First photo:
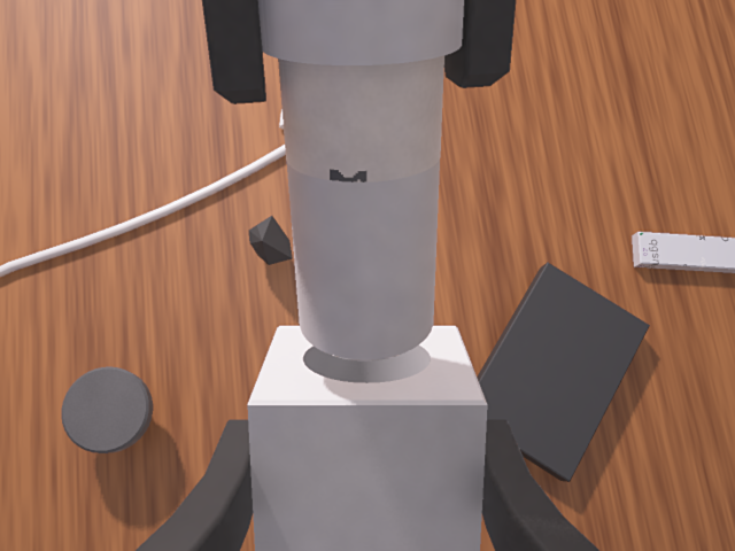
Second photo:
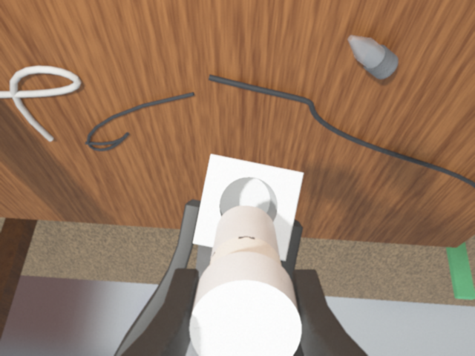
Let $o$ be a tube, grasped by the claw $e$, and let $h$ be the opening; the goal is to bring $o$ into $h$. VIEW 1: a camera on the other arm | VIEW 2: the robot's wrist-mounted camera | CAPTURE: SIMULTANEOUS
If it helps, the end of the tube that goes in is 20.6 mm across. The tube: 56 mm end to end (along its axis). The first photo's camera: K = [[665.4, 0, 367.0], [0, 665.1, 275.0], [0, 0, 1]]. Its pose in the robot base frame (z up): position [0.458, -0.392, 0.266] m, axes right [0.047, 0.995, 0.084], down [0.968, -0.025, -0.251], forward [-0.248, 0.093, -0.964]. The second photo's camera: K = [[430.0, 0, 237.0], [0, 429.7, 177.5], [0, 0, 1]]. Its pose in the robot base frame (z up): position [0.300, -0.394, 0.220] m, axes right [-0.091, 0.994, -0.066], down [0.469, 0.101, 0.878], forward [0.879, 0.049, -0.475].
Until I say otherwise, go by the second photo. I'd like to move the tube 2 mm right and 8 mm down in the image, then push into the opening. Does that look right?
Not yet. That move goes the wrong way. Tilt the tube's tail end 4° right and 14° up in the image, pivoting on its tip. Move the tube 2 mm right and 8 mm up in the image. Then guide it straight in.
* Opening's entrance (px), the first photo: (366, 356)
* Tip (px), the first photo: (366, 324)
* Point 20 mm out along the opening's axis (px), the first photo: (366, 241)
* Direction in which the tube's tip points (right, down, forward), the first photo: [0.02, 0.87, 0.49]
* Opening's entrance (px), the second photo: (248, 206)
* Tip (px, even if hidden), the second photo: (245, 232)
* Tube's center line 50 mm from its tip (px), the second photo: (245, 314)
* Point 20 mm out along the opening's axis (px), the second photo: (253, 211)
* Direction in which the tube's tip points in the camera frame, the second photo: [0.02, -0.27, 0.96]
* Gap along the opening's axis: 9 mm
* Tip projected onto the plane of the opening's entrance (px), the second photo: (244, 228)
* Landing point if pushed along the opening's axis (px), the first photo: (366, 376)
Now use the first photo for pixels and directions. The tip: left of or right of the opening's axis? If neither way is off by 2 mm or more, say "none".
none
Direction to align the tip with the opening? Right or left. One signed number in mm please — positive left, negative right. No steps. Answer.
0
